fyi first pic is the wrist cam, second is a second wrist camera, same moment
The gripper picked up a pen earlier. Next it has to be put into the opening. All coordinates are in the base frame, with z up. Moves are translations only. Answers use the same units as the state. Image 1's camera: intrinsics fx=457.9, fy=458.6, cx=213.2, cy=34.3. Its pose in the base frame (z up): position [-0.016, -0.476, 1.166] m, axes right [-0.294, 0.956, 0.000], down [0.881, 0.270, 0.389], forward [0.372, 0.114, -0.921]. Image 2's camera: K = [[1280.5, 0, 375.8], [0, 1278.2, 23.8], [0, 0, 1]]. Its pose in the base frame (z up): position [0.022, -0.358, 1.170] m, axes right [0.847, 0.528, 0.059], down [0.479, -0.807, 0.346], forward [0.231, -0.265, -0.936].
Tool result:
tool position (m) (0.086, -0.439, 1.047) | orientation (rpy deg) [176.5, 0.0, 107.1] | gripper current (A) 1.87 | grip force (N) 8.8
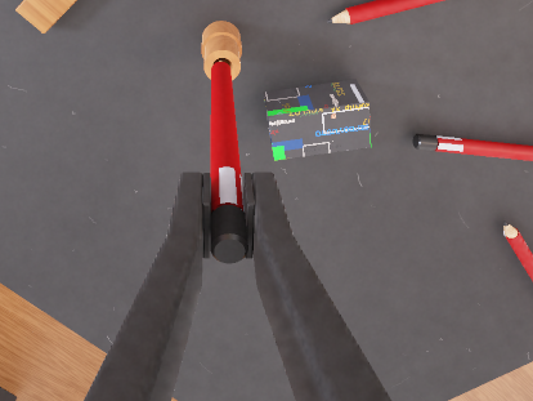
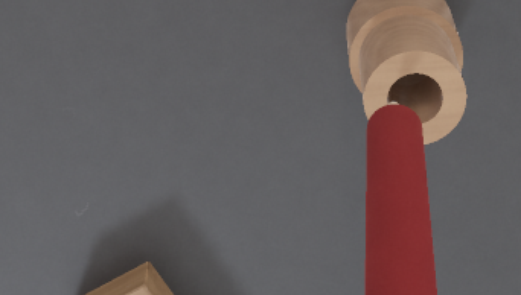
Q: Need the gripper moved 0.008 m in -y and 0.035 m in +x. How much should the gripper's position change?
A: (0.035, -0.008, 0.000)

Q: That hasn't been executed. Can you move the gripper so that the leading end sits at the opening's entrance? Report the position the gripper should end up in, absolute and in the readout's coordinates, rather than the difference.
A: (0.090, -0.437, 1.045)
